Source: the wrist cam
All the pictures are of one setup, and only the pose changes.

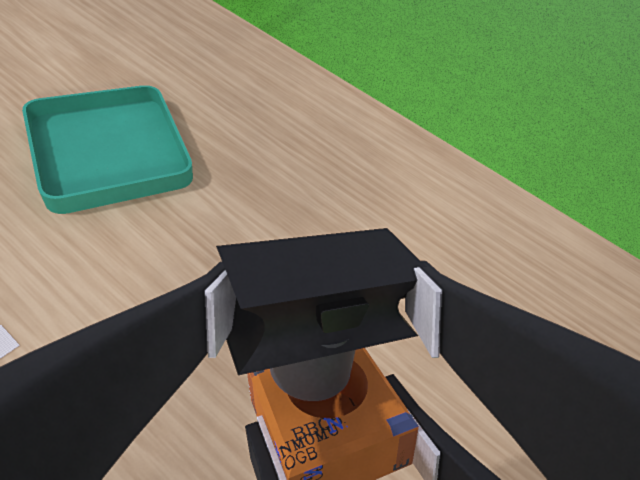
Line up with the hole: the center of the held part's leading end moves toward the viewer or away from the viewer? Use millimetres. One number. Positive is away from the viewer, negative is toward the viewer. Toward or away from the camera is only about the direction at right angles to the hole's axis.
-0.2
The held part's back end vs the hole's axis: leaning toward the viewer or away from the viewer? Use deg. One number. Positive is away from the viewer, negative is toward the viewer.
+1
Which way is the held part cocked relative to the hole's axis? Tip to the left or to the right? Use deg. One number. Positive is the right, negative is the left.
-7
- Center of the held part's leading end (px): (309, 369)

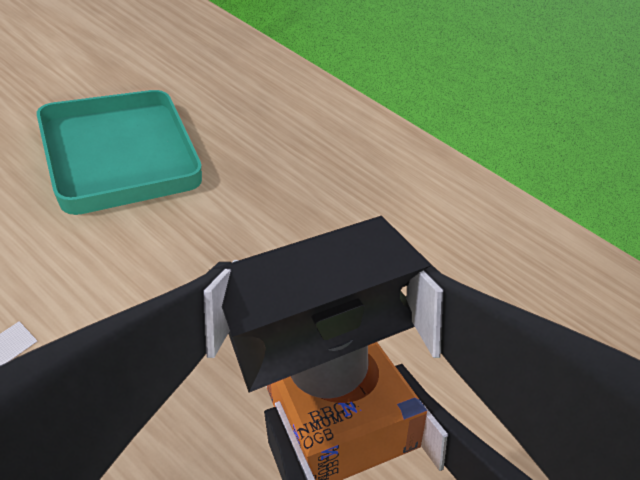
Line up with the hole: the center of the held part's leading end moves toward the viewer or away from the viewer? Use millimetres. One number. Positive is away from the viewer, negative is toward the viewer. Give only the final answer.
+6.1
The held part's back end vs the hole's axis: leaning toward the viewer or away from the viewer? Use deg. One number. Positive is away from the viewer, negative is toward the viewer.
-5
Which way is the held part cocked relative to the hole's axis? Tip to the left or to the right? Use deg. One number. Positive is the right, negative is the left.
+4
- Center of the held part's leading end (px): (328, 365)

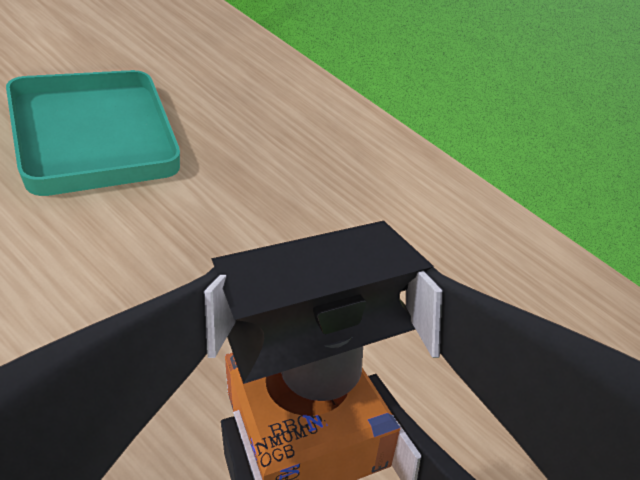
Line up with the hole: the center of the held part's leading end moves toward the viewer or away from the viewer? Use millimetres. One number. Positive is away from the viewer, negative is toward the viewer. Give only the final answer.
-3.4
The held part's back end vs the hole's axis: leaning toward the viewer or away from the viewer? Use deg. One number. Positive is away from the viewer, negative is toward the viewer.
0
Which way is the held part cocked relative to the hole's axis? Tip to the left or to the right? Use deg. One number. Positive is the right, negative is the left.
+4
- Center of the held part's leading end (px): (321, 369)

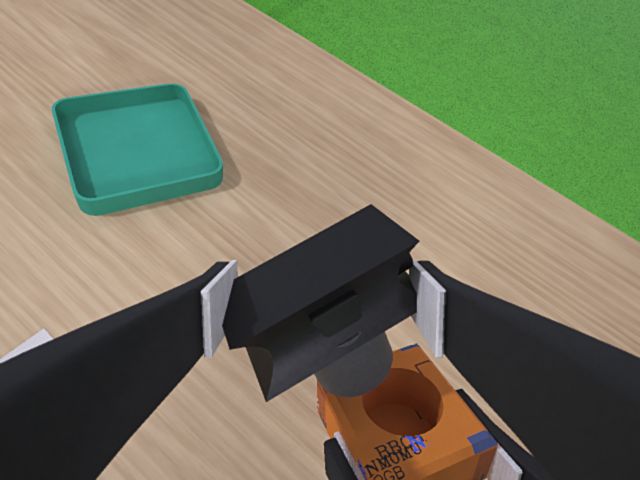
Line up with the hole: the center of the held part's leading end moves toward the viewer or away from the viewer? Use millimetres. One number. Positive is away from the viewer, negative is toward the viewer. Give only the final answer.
-0.7
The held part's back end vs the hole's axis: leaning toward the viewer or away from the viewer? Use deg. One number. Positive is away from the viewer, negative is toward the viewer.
-5
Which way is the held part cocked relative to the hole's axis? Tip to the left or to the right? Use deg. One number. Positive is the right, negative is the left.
+19
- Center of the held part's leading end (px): (354, 364)

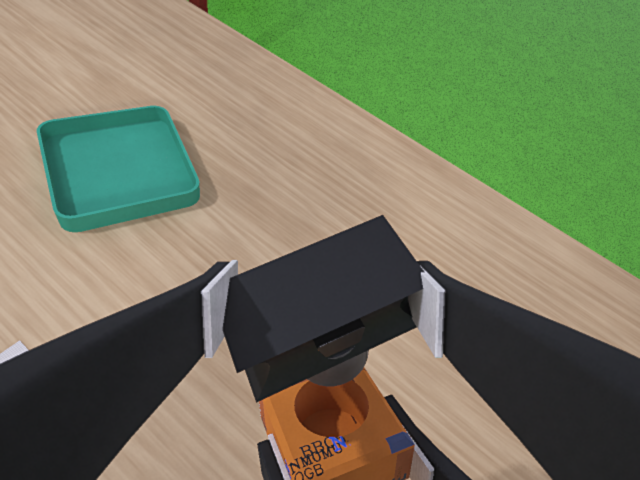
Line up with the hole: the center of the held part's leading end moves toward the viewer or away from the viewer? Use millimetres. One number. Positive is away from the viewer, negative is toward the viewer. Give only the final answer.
-4.2
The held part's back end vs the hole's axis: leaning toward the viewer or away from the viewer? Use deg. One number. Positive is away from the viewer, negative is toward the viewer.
-21
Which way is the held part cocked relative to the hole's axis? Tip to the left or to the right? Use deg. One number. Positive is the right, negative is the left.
+5
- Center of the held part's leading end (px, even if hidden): (330, 350)

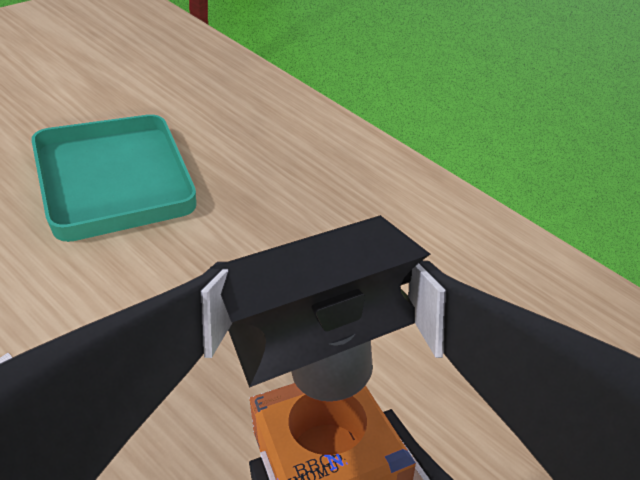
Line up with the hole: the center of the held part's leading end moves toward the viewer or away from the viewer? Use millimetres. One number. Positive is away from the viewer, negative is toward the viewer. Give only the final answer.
-1.6
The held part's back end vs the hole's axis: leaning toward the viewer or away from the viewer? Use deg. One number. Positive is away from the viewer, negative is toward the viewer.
0
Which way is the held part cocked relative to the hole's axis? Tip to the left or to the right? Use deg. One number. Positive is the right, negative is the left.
+6
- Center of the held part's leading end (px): (332, 370)

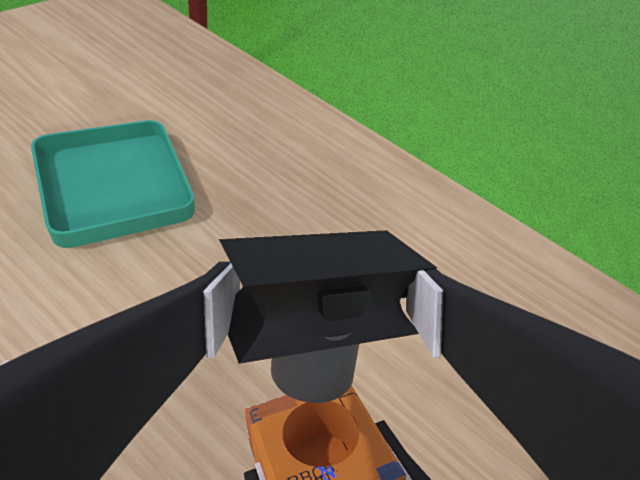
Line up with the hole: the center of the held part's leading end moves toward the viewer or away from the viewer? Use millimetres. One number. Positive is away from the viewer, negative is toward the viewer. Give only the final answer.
+1.9
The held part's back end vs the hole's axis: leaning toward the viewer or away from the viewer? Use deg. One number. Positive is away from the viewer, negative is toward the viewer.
+8
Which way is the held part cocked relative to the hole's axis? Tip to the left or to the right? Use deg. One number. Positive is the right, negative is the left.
-7
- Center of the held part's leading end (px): (311, 374)

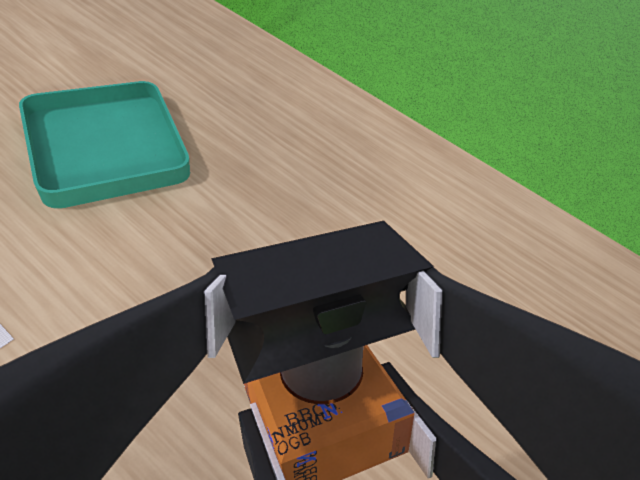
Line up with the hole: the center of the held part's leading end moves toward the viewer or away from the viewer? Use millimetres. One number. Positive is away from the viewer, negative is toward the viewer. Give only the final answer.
0.0
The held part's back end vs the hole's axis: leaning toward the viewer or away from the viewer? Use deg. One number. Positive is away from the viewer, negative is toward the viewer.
0
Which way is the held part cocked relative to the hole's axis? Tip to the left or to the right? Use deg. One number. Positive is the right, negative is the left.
0
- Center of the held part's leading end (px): (321, 369)
